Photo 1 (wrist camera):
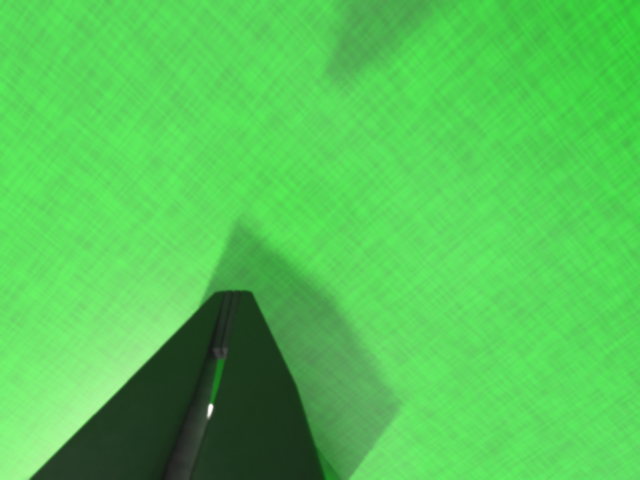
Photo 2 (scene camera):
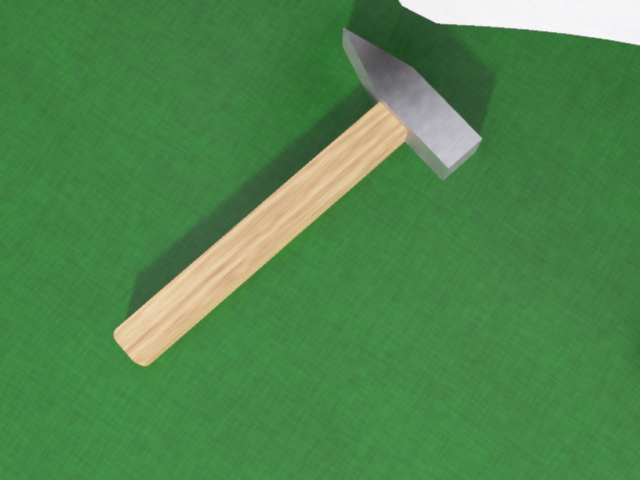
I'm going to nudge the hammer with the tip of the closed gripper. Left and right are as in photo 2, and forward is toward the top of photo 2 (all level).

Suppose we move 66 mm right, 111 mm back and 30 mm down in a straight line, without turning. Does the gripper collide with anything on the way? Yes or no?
Yes
